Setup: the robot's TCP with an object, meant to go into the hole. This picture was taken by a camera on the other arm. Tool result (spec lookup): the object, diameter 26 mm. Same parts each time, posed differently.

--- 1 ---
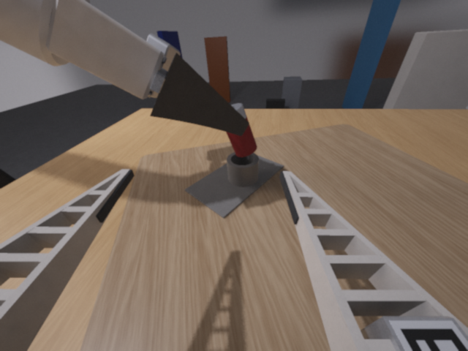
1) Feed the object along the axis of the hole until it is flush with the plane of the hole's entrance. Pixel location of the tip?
(246, 159)
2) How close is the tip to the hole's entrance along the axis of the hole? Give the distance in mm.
12 mm

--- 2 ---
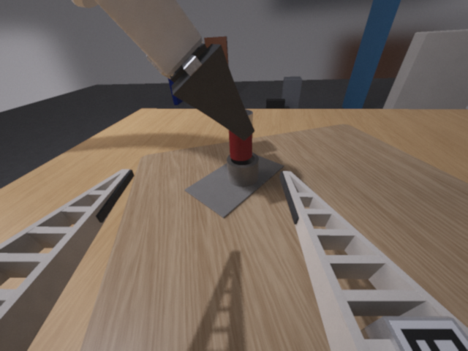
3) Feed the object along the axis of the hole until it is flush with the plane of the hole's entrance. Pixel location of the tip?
(241, 159)
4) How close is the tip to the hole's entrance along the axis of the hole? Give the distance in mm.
5 mm

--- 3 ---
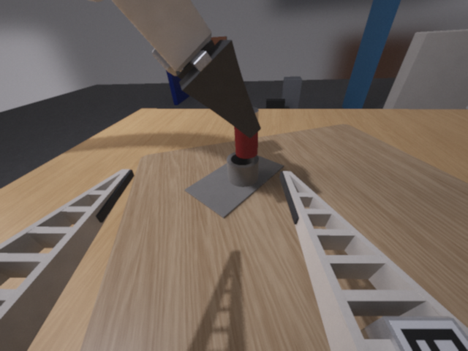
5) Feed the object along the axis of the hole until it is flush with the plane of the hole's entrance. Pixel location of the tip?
(246, 157)
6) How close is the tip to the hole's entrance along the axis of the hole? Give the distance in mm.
7 mm

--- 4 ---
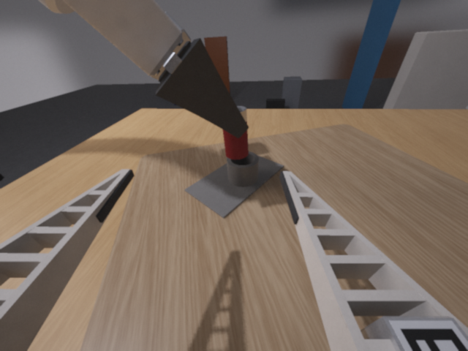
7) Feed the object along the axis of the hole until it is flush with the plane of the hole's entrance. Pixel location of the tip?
(237, 161)
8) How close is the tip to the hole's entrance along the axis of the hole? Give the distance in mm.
10 mm

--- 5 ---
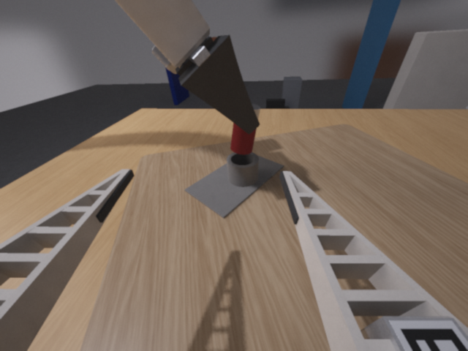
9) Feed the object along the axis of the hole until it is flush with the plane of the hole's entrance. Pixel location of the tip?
(241, 157)
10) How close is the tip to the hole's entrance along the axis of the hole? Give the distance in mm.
10 mm

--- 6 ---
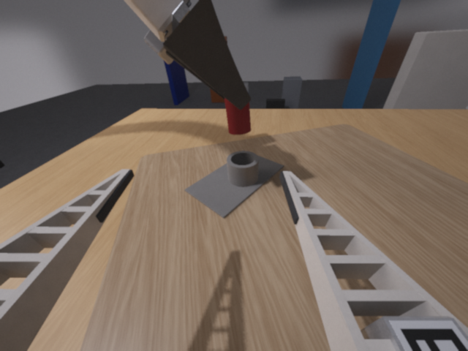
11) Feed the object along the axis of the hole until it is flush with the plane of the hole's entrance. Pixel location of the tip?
(240, 152)
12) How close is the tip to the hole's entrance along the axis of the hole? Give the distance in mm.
29 mm

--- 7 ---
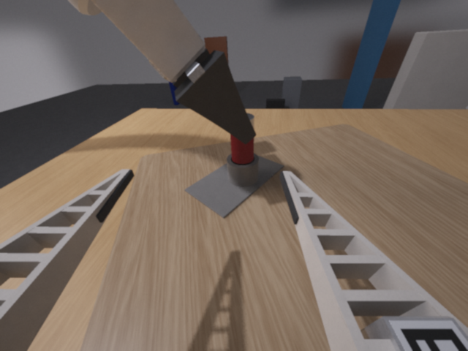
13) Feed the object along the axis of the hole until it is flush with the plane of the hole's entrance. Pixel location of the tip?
(242, 158)
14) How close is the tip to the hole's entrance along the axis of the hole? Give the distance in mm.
1 mm

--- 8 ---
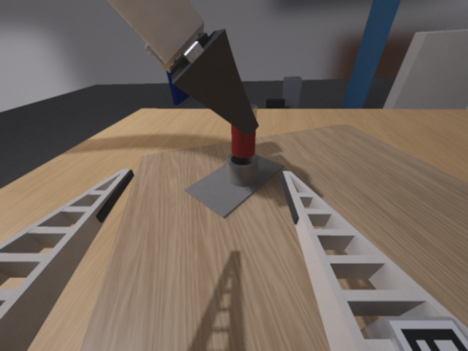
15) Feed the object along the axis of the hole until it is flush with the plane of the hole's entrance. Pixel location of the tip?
(243, 162)
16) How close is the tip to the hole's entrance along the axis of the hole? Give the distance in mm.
12 mm
